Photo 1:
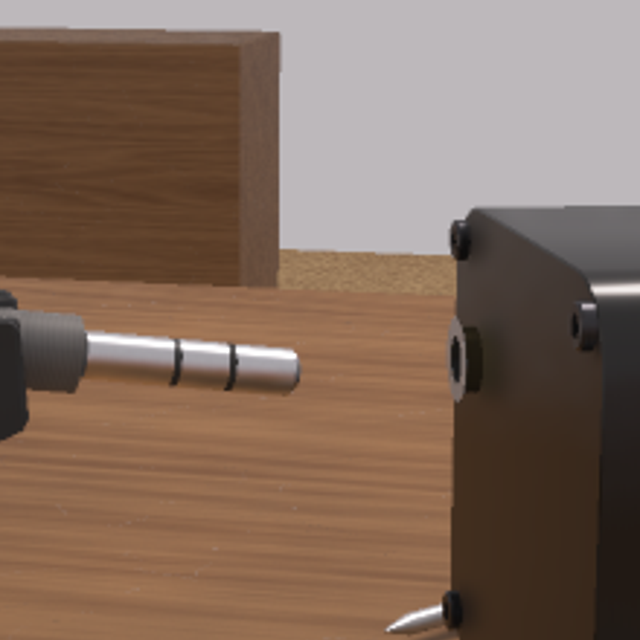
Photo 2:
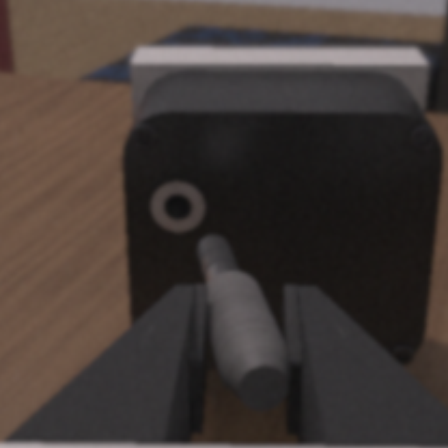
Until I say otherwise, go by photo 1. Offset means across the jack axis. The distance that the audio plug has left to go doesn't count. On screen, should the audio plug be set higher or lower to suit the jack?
higher
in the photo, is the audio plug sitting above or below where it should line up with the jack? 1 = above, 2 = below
2
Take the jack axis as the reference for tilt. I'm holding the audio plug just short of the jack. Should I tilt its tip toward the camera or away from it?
Toward the camera.
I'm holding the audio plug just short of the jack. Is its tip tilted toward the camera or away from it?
Away from the camera.
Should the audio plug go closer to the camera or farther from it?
Farther
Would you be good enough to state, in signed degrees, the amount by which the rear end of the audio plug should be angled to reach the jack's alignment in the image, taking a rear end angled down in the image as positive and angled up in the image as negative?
+6°
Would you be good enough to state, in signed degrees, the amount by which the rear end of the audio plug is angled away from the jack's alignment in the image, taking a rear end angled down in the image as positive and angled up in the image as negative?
-6°
